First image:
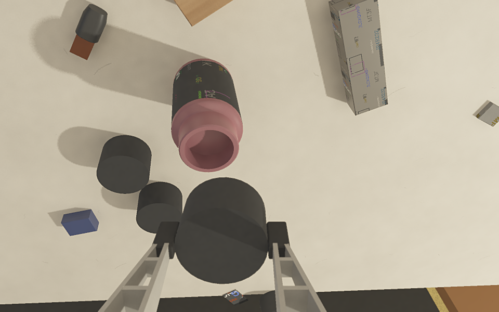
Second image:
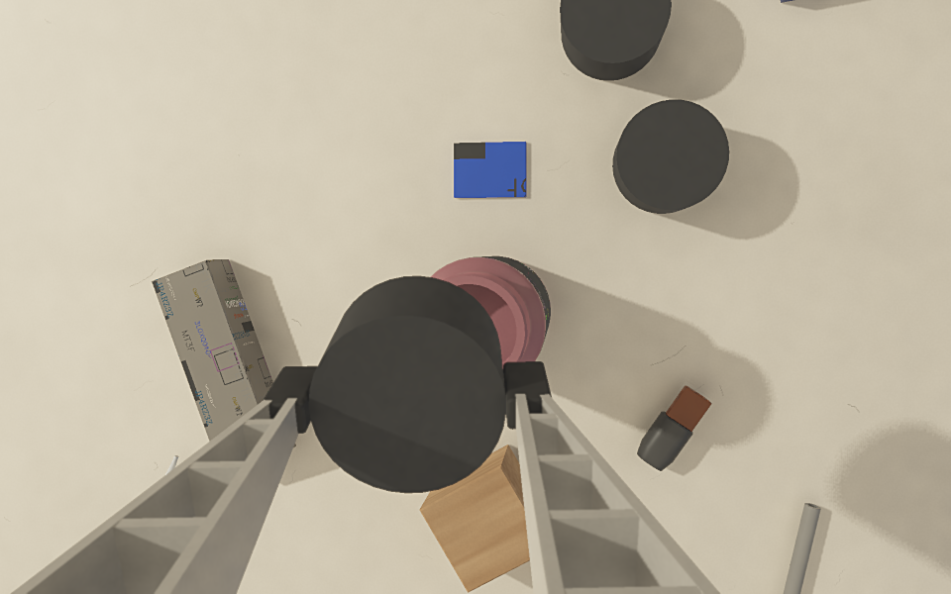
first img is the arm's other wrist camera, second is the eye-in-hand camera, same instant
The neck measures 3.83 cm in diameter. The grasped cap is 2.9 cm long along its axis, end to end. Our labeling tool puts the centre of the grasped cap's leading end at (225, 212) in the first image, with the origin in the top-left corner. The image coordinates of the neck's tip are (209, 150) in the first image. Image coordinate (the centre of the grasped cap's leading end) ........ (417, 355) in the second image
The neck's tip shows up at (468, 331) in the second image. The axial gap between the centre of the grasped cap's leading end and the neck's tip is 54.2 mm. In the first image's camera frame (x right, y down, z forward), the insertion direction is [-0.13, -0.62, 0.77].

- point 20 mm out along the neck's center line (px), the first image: (211, 170)
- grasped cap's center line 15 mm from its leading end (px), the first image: (223, 229)
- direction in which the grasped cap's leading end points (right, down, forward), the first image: [0.00, -0.41, 0.91]
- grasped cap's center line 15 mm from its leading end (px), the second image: (412, 380)
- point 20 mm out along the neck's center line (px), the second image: (459, 339)
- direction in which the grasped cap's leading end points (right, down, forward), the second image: [0.00, -0.31, 0.95]
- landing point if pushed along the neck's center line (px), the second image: (452, 331)
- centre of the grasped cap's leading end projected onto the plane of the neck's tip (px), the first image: (217, 149)

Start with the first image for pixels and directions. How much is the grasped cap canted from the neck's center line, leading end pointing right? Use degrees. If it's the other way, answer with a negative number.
+7

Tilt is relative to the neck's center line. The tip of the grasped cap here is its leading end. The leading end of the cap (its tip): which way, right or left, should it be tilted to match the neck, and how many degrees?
Left, 7°

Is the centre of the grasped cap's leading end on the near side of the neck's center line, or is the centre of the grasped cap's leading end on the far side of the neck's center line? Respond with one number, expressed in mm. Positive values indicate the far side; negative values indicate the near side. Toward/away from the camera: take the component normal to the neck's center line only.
+0.3

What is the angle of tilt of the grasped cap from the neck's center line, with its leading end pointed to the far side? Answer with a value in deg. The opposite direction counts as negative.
+15

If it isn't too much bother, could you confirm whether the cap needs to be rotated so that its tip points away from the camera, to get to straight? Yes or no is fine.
No
